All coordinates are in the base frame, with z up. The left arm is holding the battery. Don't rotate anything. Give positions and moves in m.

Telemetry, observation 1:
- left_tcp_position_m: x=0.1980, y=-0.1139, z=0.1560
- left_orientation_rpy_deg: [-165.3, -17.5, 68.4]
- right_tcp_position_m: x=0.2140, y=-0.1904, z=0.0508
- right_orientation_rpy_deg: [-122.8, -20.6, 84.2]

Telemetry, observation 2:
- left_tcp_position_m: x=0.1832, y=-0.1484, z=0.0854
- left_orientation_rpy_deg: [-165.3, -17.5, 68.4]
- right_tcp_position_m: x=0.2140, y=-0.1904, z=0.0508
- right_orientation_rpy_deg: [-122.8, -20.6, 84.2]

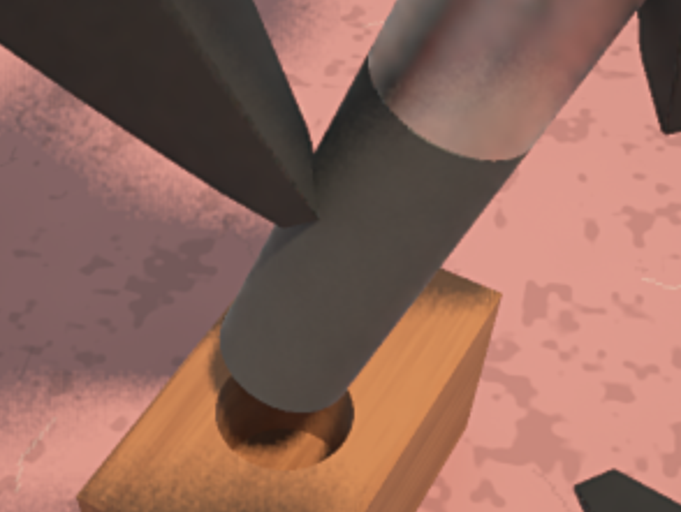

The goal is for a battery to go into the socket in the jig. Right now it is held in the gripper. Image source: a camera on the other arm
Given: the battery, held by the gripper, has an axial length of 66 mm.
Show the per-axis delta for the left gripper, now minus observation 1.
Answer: x=-0.0148, y=-0.0345, z=-0.0706
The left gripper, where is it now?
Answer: x=0.1832, y=-0.1484, z=0.0854
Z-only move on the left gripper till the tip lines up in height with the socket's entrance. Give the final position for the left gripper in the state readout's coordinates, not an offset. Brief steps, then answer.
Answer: Now at x=0.1832, y=-0.1484, z=0.0854
Move by x=0.0000, y=0.0000, z=-0.0117
x: 0.1832 + 0.0000 = 0.1832
y: -0.1484 + 0.0000 = -0.1484
z: 0.0854 - 0.0117 = 0.0737
Final answer: x=0.1832, y=-0.1484, z=0.0737
